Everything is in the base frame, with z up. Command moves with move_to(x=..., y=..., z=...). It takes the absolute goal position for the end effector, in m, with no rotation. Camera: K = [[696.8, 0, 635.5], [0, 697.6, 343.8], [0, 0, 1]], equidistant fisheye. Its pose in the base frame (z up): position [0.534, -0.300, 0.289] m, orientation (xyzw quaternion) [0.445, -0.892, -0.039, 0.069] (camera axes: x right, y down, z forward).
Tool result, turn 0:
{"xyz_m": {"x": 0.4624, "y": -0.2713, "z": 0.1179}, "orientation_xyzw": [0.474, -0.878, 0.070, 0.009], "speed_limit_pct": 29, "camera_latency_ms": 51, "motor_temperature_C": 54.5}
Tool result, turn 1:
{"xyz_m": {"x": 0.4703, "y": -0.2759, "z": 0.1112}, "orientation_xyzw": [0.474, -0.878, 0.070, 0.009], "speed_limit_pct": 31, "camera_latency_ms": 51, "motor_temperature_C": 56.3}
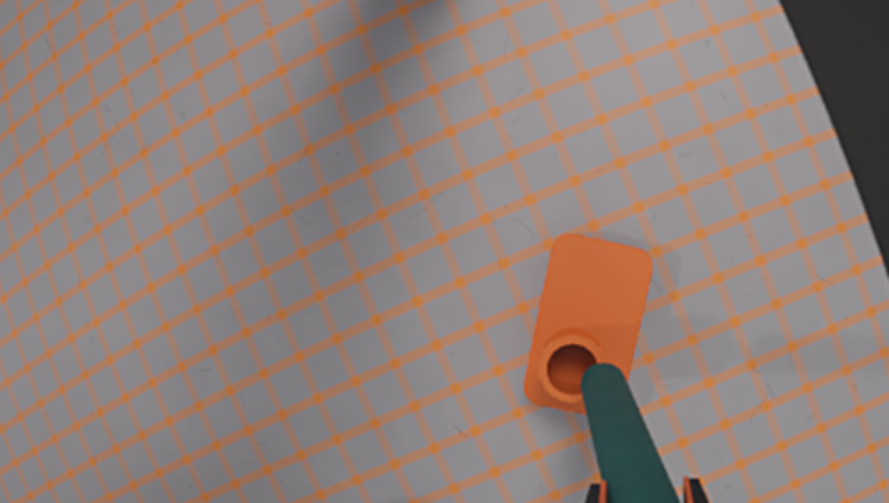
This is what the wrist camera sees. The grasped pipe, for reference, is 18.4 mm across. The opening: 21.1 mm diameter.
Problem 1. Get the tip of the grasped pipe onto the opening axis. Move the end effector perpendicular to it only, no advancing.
move_to(x=0.4816, y=-0.2691, z=0.1112)

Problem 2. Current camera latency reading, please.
51 ms
